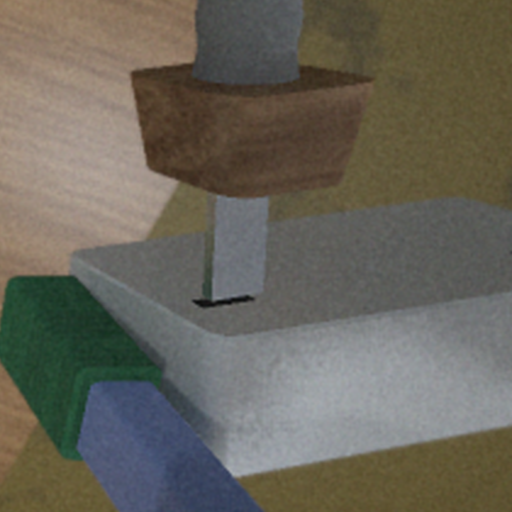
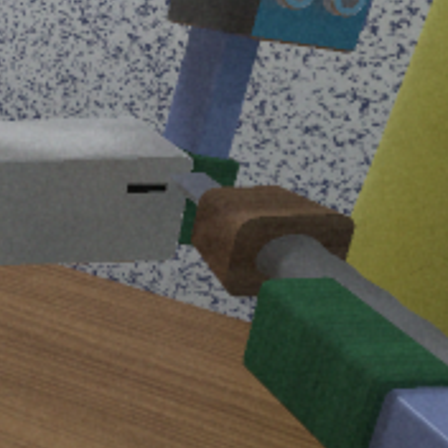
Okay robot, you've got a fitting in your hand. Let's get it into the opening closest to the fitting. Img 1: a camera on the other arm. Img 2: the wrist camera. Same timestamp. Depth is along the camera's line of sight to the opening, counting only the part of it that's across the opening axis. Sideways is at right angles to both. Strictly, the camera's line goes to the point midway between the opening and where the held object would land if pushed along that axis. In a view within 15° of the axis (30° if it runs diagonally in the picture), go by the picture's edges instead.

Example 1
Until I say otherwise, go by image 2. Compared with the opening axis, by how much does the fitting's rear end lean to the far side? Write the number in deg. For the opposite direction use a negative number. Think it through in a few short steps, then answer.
If it were straight, the fitting would be seen about 41° from end-on
It's seen about 43° from end-on
Its rear end leans 43 - 41 = 2° to the far side, so its leading end points to the near side
So: 2
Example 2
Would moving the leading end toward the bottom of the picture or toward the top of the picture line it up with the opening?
down
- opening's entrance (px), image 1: [223, 300]
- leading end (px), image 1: [232, 294]
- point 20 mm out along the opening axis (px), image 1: [237, 124]
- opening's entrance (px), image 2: [146, 188]
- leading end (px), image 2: [184, 175]
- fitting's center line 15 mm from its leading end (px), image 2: [247, 224]
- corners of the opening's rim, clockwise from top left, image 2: [127, 184], [167, 183], [165, 191], [126, 193]
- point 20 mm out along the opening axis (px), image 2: [224, 253]
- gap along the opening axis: 3.3 mm
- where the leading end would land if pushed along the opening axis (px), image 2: [172, 166]
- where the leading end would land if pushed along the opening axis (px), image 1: [230, 324]
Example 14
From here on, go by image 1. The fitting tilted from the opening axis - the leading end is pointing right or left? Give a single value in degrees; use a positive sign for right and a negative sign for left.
1
